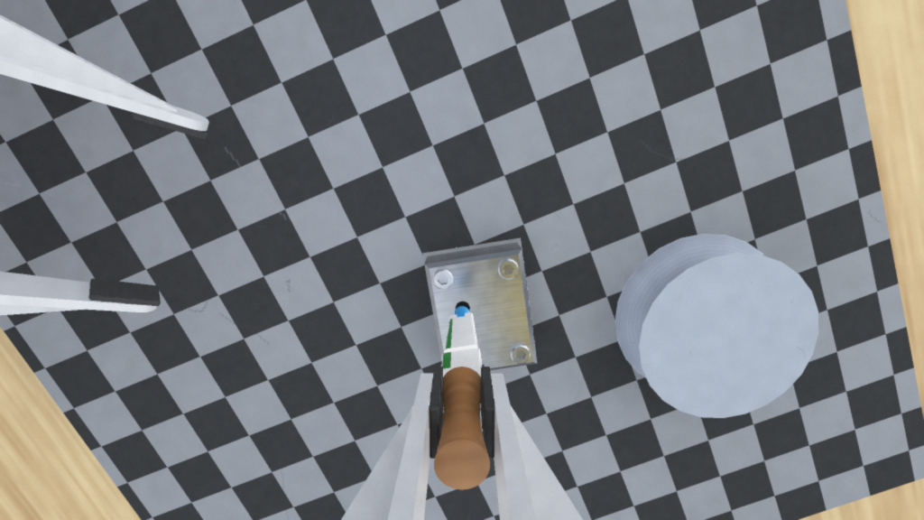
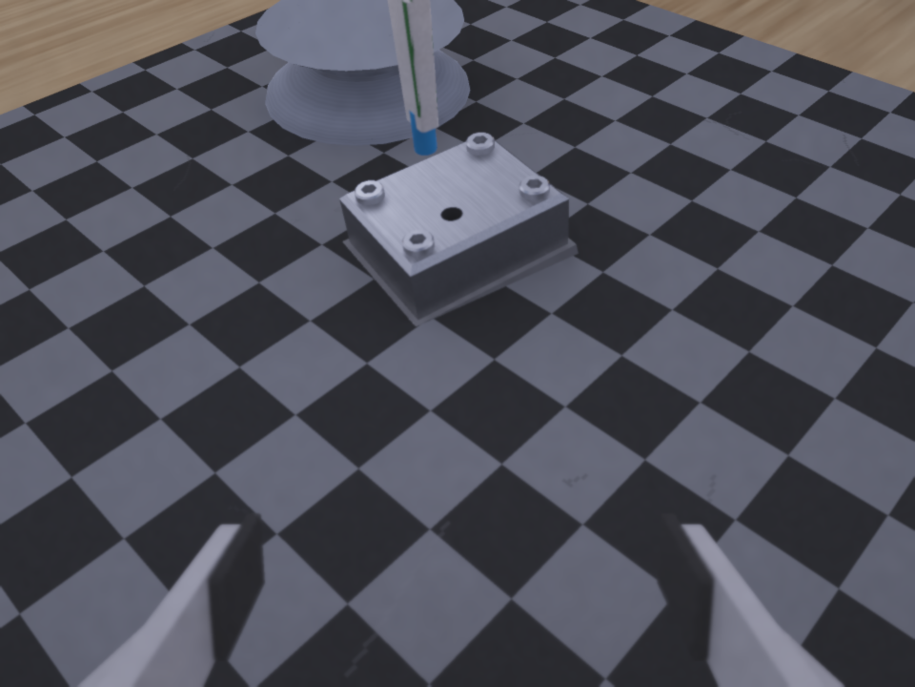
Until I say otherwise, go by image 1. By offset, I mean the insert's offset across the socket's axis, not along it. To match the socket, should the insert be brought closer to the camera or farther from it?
Farther
